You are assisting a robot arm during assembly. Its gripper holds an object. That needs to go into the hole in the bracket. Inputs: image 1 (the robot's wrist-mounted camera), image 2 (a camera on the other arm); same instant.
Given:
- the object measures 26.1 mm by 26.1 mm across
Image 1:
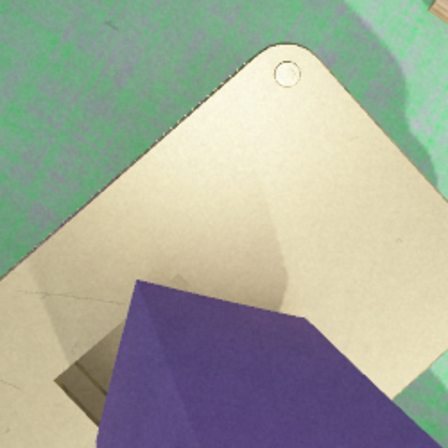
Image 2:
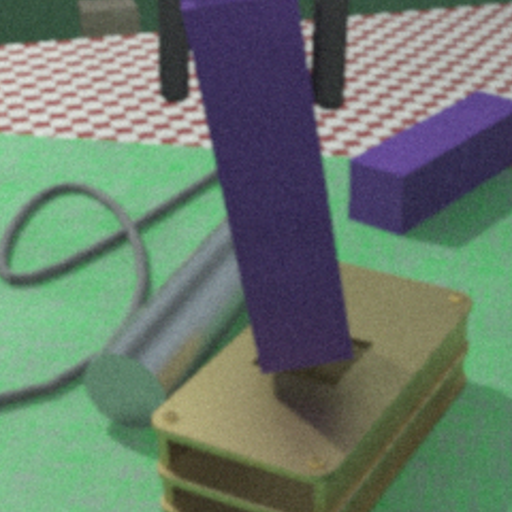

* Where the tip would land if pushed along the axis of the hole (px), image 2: (303, 362)
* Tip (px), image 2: (303, 341)
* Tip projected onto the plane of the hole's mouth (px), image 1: (201, 368)
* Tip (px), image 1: (201, 381)
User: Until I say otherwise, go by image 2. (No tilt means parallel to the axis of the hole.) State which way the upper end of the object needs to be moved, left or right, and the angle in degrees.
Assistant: Right, 8 degrees
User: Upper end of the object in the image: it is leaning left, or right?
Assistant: left
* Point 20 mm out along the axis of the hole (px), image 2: (312, 293)
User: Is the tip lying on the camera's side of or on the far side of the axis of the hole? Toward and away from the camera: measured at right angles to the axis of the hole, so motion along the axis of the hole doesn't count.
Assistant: Camera's side
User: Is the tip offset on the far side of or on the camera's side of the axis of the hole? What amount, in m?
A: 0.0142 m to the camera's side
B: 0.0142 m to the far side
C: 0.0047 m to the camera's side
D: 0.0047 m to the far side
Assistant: C
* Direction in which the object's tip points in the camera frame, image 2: [0.11, 0.77, 0.63]
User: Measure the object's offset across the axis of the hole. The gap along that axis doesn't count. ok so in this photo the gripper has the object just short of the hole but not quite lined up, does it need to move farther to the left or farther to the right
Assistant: farther to the right
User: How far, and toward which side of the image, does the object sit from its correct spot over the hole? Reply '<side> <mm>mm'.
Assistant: left 2.9mm
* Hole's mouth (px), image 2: (313, 353)
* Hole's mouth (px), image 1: (174, 389)
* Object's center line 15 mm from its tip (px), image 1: (216, 412)
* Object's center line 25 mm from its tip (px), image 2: (289, 265)
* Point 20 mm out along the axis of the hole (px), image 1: (169, 429)
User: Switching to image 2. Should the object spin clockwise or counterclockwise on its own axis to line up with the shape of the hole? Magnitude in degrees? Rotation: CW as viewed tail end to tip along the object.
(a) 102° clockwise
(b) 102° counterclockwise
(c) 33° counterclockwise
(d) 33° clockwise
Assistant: d
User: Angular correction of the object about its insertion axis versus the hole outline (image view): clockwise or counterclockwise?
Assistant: clockwise
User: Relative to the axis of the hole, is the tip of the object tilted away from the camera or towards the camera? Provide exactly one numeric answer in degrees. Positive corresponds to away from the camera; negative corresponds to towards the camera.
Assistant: 2
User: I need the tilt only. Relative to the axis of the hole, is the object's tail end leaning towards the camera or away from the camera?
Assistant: Towards
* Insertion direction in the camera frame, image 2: [-0.03, 0.80, 0.61]
